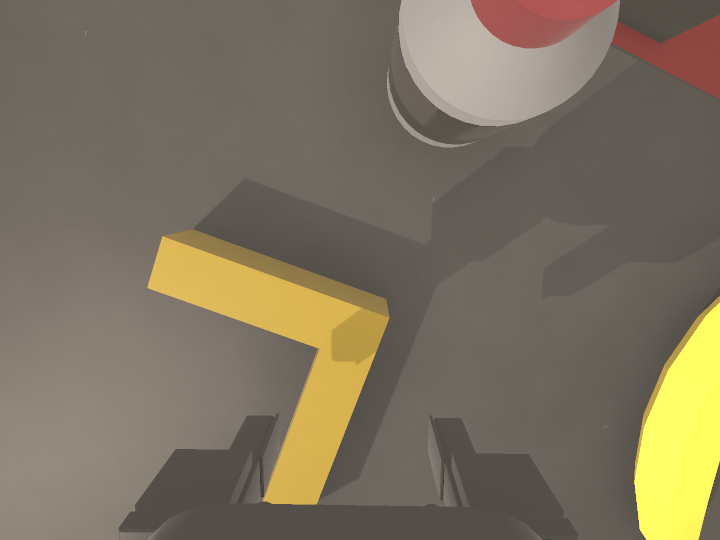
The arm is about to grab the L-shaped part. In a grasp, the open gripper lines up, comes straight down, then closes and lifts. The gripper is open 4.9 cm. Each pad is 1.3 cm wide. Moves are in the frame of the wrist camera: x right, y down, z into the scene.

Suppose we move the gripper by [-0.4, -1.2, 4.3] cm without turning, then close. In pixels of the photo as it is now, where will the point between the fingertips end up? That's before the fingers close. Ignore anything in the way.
[345, 367]

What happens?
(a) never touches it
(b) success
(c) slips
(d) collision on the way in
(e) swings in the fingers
b
